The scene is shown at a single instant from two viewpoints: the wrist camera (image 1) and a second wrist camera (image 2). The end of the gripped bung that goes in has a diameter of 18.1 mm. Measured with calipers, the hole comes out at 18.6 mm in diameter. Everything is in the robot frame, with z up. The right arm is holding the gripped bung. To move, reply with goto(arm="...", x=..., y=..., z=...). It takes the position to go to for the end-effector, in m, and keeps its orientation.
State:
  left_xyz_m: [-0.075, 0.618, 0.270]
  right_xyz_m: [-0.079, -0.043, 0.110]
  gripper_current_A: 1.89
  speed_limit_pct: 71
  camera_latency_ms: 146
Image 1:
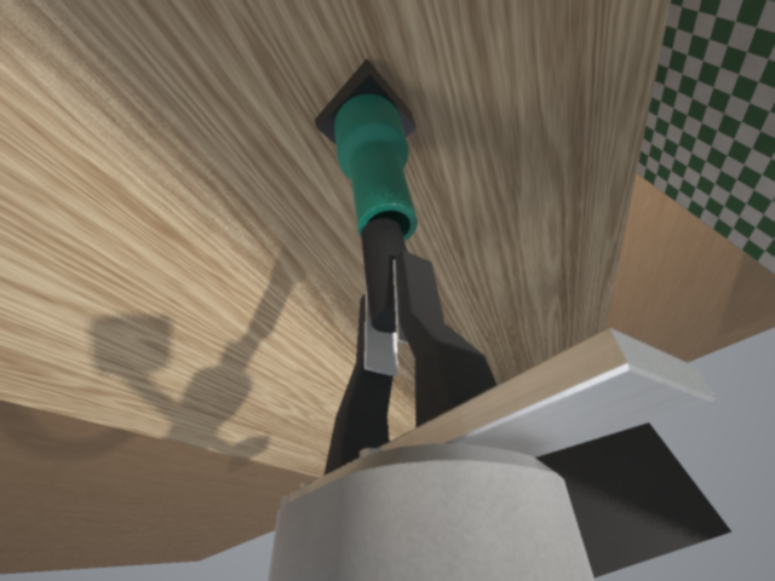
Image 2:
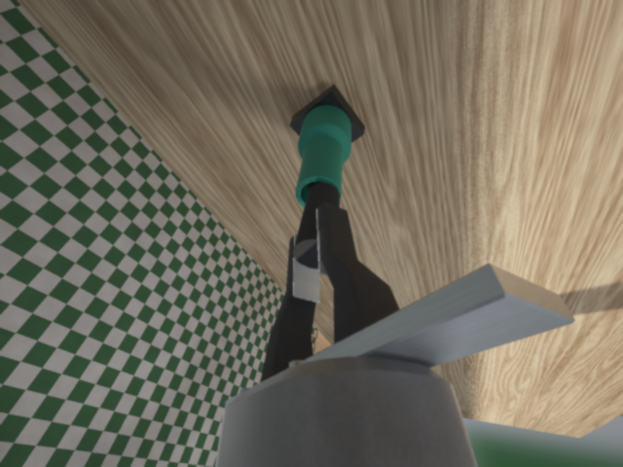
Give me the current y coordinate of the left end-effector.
0.618 m

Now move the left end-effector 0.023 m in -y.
goto(arm="left", x=-0.075, y=0.595, z=0.270)
